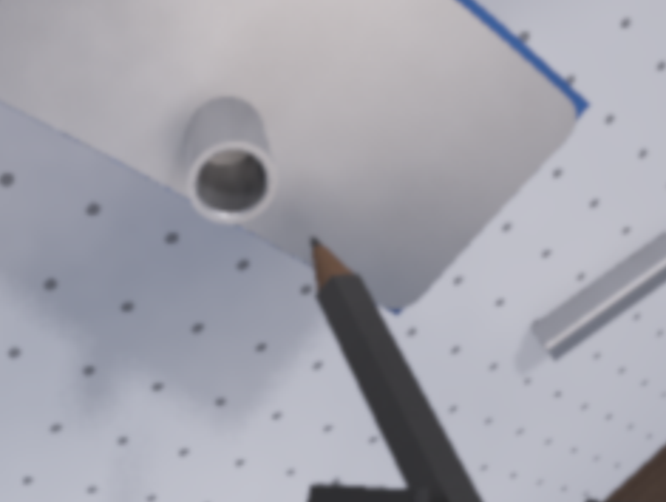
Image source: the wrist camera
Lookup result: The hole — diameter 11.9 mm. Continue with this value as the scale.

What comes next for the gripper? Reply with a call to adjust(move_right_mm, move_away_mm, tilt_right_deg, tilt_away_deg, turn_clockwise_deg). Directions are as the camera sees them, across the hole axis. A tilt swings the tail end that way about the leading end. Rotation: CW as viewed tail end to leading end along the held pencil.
adjust(-11.2, -14.4, -7, -10, 0)

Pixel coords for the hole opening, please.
(232, 183)

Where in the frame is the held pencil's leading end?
(312, 238)

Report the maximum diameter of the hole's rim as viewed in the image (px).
70 px

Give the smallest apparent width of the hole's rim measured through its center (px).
62 px

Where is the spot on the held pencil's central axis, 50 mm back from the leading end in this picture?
(417, 443)

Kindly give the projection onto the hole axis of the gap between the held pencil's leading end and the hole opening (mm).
0.2 mm

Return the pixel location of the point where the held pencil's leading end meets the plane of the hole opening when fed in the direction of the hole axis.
(312, 237)
